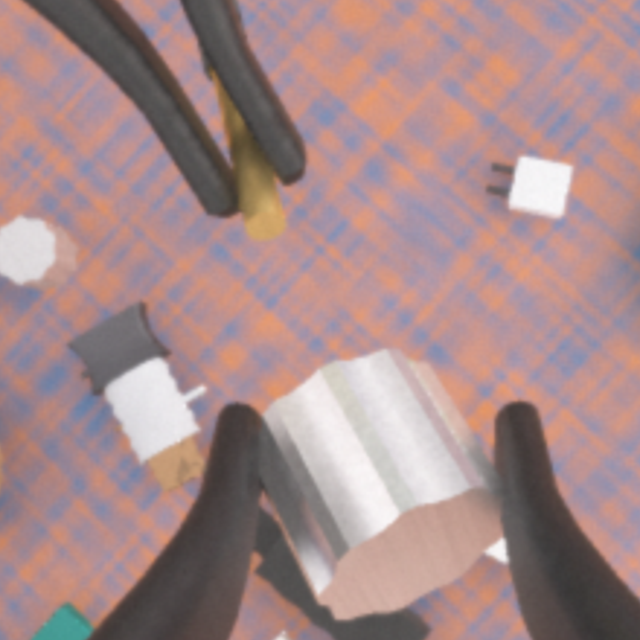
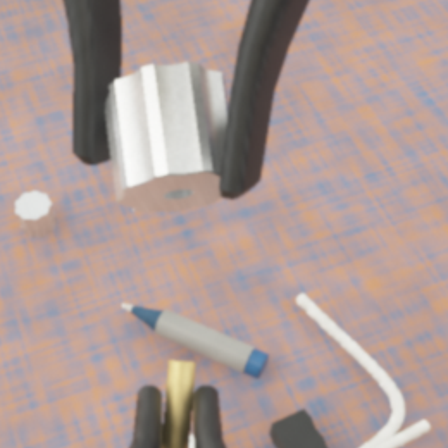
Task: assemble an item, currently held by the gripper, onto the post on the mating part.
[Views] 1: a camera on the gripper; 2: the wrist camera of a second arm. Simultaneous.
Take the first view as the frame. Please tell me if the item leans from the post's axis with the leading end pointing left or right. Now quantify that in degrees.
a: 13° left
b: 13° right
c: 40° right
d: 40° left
a
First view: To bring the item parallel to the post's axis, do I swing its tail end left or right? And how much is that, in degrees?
13° left
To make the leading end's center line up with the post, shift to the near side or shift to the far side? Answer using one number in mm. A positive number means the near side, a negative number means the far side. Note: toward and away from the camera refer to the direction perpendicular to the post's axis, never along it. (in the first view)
0.4
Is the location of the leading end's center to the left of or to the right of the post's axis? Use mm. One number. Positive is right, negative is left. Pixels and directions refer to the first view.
3.5
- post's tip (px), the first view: x=265, y=226
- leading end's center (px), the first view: x=341, y=417
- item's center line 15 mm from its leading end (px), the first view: x=398, y=519
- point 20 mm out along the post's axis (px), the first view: x=293, y=342
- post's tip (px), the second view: x=182, y=361
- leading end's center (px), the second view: x=178, y=194
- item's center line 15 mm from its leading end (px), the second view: x=168, y=119
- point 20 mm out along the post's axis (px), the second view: x=190, y=257
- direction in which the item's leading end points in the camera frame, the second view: [0.13, 0.99, -0.05]
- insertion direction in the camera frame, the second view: [-0.08, 1.00, 0.04]
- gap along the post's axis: 32.1 mm
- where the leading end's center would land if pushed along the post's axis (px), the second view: x=165, y=360
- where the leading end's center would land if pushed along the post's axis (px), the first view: x=292, y=222
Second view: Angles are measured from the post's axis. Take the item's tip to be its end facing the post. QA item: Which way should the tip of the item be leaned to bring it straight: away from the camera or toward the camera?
The tip should be leaned 6° away from the camera.
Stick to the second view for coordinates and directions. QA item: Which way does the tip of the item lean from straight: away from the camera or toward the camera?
The tip leans 6° toward the camera.
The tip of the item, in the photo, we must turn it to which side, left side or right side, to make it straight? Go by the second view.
left
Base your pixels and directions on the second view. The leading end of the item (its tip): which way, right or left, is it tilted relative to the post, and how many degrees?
Right, 12°
